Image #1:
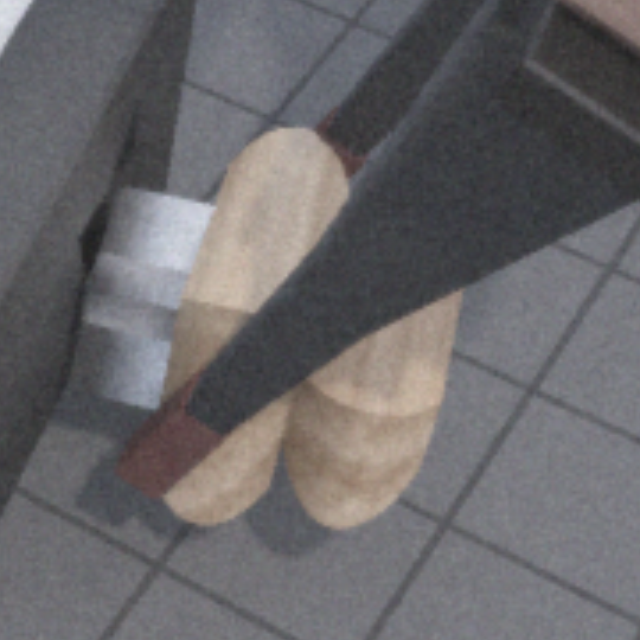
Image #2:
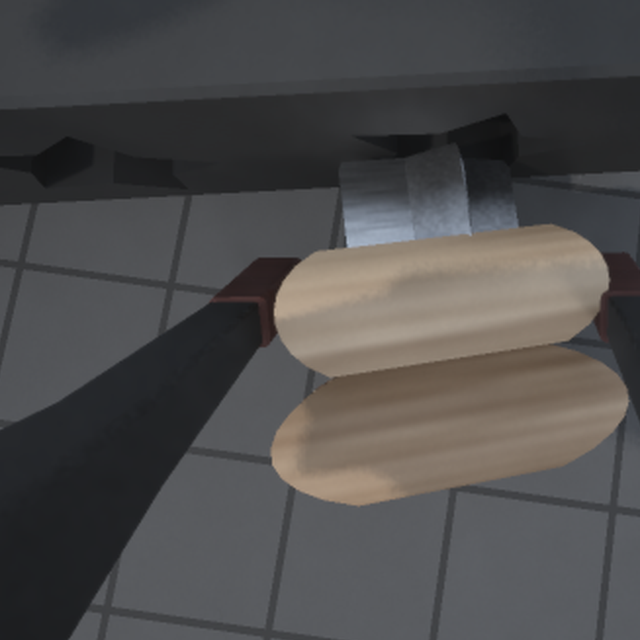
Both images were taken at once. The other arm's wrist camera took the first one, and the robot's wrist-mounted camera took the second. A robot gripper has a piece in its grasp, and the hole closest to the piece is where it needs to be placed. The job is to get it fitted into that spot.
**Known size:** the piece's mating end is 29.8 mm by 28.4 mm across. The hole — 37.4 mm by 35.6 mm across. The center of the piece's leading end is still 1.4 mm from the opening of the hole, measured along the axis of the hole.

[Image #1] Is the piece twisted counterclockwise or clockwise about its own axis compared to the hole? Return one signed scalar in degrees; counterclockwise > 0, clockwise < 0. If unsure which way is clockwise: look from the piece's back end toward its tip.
-11
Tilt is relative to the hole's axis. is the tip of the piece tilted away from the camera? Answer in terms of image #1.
no
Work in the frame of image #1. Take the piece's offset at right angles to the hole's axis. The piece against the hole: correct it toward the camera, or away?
away
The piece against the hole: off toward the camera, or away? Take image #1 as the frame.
toward the camera
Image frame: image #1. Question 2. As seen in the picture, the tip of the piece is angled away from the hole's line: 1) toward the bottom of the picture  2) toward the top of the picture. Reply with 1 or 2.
1
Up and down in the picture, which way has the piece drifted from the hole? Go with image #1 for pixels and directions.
Down
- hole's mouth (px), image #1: [110, 220]
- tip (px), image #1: [96, 286]
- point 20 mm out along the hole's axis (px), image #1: [242, 261]
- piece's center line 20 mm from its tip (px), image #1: [232, 319]
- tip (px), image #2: [416, 168]
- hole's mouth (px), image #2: [465, 149]
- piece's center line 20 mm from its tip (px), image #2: [432, 288]
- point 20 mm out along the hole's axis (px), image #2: [471, 275]
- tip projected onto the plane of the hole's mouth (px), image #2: [416, 160]
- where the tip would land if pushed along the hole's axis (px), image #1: [87, 283]
